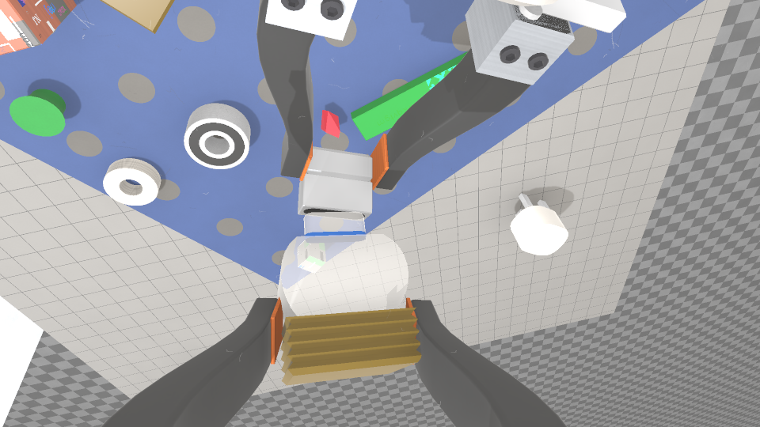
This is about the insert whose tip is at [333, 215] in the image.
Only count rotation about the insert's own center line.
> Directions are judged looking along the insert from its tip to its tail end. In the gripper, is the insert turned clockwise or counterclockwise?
Counterclockwise
